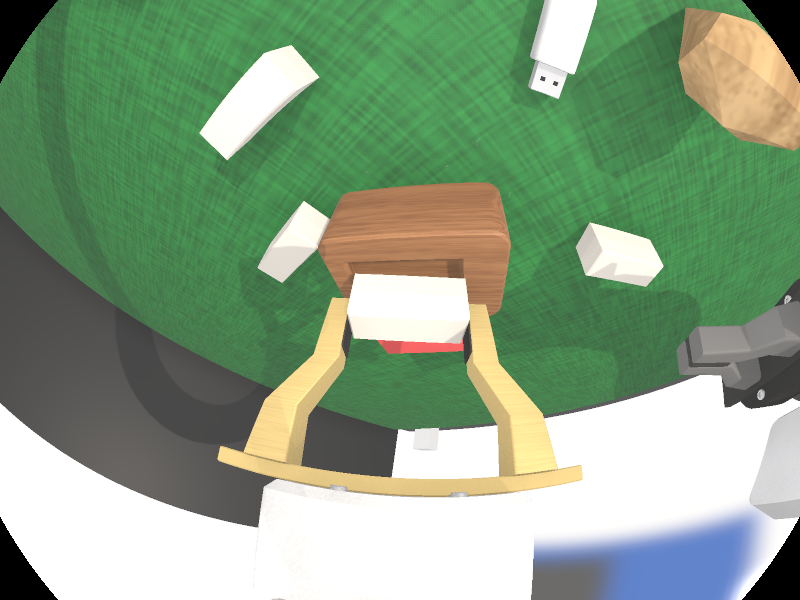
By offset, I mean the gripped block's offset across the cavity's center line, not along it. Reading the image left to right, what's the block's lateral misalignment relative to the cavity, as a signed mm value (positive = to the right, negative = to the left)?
+3.3 mm
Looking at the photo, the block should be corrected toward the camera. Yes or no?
Yes
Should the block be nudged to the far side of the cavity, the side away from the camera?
No
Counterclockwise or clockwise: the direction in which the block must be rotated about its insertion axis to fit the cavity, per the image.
counterclockwise
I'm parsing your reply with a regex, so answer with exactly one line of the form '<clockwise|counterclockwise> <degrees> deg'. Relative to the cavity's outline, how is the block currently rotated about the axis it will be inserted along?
clockwise 11 deg
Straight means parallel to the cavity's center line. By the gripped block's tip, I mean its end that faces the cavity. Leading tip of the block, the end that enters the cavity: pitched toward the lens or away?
Away
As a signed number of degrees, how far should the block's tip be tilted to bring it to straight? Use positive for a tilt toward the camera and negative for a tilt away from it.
+4°
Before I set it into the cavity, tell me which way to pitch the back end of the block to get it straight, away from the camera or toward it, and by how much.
Away from the camera by 4°
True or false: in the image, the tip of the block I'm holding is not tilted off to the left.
False
